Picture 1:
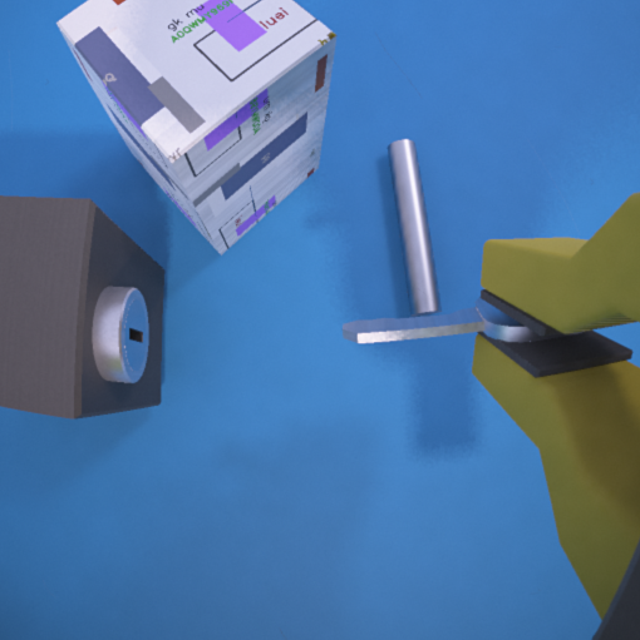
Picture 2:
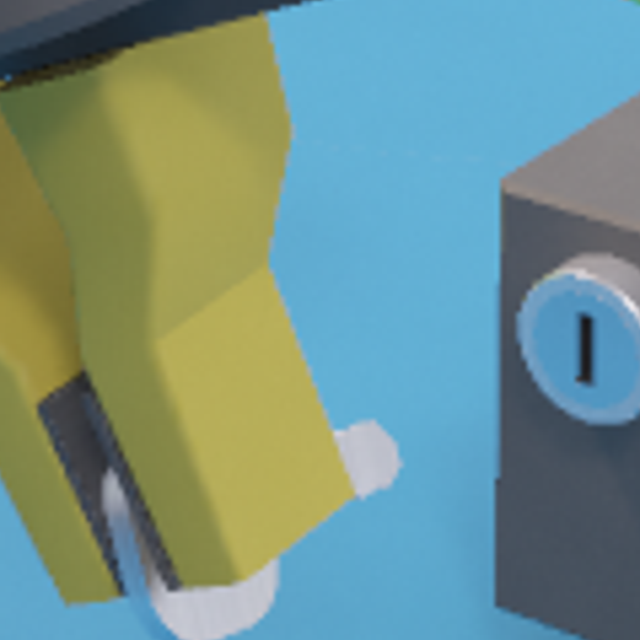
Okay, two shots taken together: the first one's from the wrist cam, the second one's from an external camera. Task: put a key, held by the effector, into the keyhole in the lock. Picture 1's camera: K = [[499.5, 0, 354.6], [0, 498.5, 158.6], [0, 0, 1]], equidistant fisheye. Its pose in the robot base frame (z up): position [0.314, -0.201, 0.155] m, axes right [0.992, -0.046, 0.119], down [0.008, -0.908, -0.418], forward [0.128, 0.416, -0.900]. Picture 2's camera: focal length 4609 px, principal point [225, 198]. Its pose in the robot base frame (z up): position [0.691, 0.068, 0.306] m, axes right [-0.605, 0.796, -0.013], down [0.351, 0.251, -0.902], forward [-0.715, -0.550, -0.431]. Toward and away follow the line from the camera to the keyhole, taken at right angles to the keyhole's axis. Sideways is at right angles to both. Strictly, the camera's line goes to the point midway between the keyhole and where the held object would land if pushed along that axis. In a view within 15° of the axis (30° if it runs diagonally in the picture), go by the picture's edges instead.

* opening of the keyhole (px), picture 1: [136, 335]
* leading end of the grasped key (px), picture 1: [343, 331]
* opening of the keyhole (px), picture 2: [586, 349]
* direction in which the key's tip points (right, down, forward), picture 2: [0.58, -0.17, 0.80]
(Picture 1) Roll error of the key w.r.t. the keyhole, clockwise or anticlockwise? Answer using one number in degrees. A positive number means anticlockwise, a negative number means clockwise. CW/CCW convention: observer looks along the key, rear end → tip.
25
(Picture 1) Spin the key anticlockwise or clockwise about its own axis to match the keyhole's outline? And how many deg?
clockwise, 25 deg
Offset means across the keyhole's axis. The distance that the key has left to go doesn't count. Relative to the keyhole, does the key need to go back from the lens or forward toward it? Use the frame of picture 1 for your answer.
Back from the lens, 5 mm.
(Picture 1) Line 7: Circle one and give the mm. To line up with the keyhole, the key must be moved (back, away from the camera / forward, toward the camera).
Back, away from the camera, 5 mm
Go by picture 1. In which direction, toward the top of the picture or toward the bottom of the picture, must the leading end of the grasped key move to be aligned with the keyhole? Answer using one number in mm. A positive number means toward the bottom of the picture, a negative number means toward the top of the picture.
2
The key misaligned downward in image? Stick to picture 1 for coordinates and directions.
No
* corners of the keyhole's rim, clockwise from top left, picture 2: [578, 311], [595, 316], [593, 387], [576, 382]
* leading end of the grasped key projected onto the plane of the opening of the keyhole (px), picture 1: [129, 326]
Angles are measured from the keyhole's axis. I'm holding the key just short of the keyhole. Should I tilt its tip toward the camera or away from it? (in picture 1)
Toward the camera.
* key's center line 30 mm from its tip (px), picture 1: [498, 315]
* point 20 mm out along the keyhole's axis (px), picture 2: [490, 414]
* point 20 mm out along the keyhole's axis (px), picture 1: [232, 339]
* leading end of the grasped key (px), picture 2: [390, 455]
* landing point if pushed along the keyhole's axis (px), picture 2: [596, 316]
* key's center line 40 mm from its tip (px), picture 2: [179, 535]
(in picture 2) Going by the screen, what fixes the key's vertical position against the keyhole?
Bring it lower
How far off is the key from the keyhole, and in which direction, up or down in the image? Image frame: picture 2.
3 mm up
